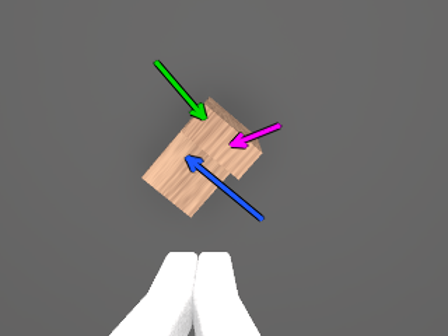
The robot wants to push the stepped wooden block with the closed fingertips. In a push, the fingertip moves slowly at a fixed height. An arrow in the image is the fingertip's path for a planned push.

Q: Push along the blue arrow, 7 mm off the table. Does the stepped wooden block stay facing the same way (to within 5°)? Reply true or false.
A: false
